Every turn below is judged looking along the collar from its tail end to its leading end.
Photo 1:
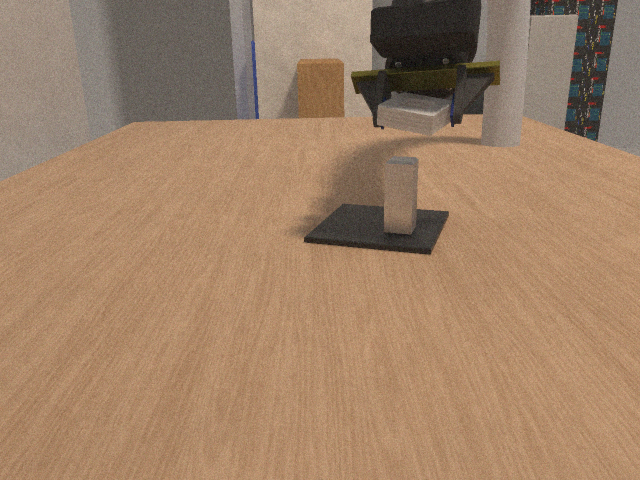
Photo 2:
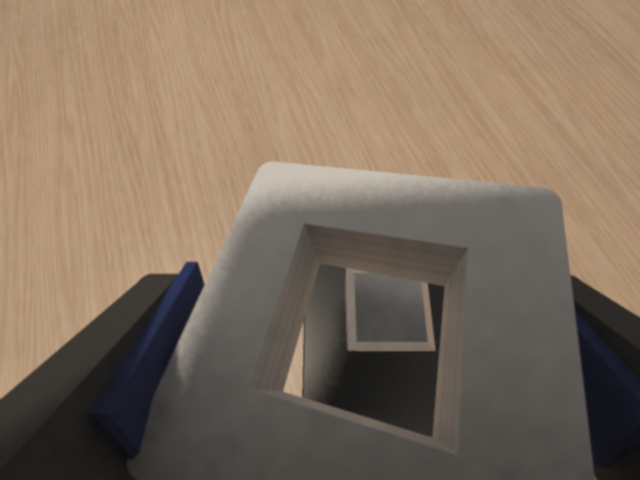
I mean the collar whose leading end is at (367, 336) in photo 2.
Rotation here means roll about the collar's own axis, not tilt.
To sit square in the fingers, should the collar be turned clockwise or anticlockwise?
anticlockwise
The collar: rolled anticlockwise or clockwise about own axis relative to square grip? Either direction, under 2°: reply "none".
clockwise
